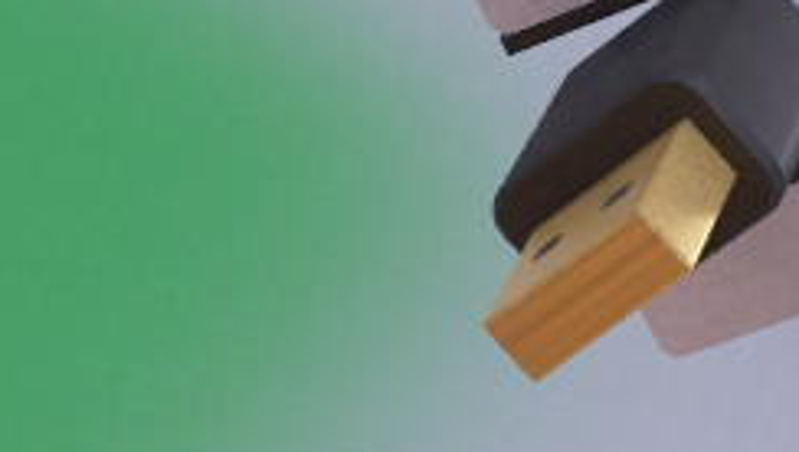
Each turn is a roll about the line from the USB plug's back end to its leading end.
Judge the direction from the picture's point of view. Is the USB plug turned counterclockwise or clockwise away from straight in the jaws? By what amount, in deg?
counterclockwise, 15.1°
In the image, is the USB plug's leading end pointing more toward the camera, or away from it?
toward
